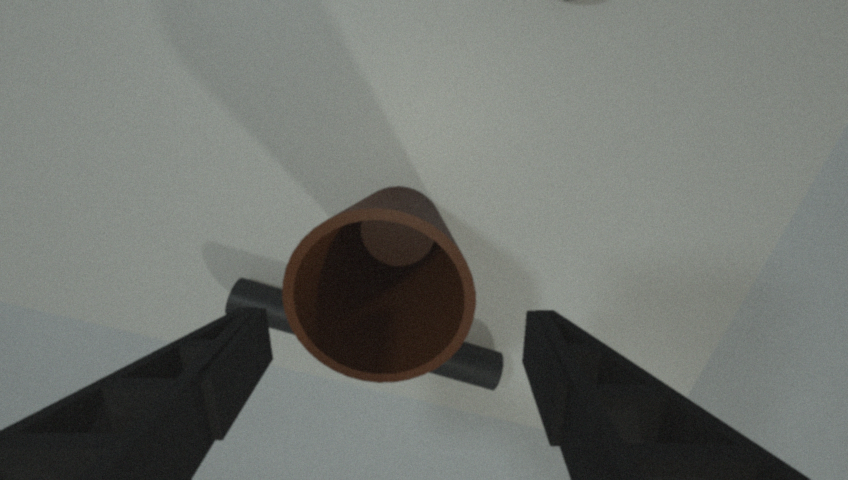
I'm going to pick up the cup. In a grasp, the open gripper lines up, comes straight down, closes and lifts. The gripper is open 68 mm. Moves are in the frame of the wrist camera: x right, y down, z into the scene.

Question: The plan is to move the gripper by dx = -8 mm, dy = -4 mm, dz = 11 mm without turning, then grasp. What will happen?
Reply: The fingers miss it, and close on air.

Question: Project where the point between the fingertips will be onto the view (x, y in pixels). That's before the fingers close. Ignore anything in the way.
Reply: (371, 311)
